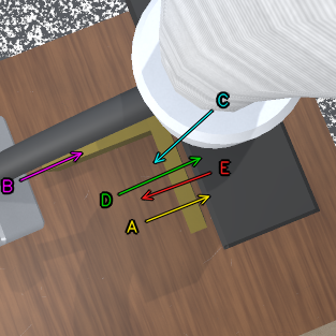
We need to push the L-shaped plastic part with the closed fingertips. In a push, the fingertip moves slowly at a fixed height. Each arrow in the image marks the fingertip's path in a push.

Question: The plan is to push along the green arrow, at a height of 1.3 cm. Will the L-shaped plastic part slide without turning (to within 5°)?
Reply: No.
